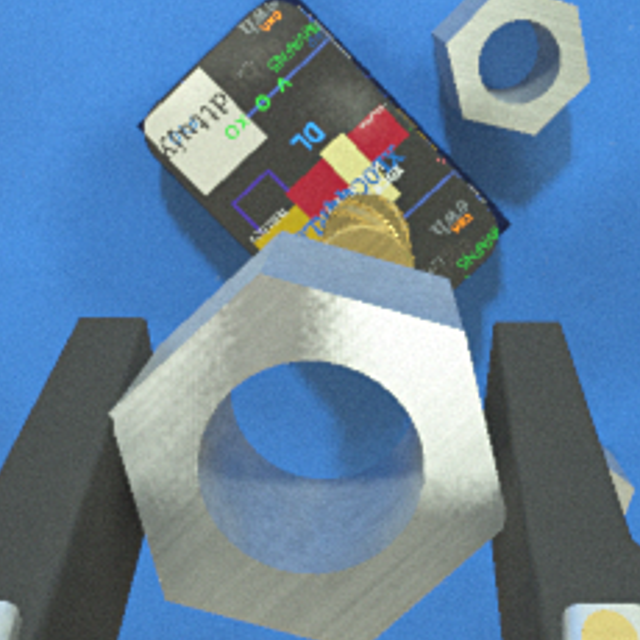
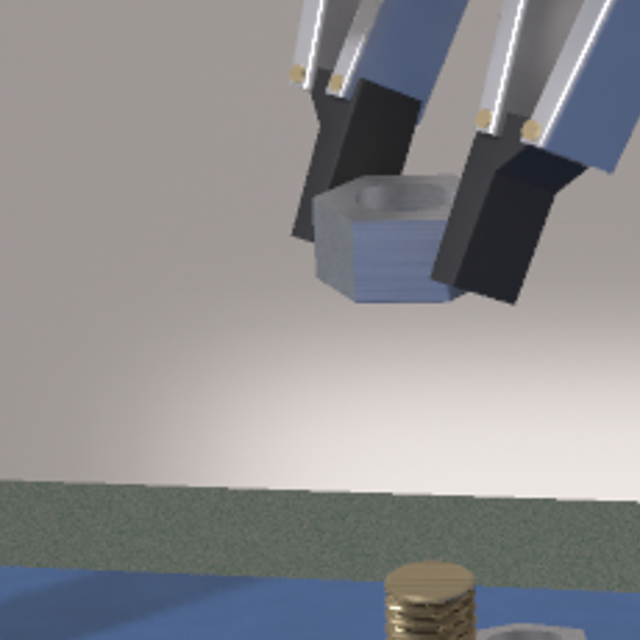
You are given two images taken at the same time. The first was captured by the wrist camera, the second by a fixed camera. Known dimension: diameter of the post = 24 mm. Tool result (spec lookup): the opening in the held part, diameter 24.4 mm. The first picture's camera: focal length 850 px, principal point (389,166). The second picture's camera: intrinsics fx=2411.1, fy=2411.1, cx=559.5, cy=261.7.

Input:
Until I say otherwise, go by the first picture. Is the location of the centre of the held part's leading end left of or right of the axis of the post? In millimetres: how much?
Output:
left, 3 mm
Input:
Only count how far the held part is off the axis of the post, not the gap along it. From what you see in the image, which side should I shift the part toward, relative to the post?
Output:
The right
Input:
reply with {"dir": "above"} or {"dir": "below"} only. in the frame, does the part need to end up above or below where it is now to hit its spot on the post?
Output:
{"dir": "below"}
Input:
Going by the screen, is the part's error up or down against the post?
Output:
The error is up on the screen.
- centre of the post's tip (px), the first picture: (363,274)
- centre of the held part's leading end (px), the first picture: (323,391)
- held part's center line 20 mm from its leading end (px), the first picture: (311,467)
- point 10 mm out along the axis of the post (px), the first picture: (362,287)
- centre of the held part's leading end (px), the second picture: (407,277)
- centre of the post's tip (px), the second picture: (429,578)
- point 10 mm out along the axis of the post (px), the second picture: (428,543)
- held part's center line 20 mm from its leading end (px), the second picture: (405,198)
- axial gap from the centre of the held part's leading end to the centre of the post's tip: 84 mm
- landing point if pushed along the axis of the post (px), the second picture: (417,592)
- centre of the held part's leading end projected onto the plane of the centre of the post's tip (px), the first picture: (348,242)
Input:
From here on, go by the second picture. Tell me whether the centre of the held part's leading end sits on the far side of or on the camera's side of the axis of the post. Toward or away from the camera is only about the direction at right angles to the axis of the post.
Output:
camera's side
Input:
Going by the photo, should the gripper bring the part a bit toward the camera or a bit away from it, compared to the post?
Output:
A bit away from the camera, 8 mm.
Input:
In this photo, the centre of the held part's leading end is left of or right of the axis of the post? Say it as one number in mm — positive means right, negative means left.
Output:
-3
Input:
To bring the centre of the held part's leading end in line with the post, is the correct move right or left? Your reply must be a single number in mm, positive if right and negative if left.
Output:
3
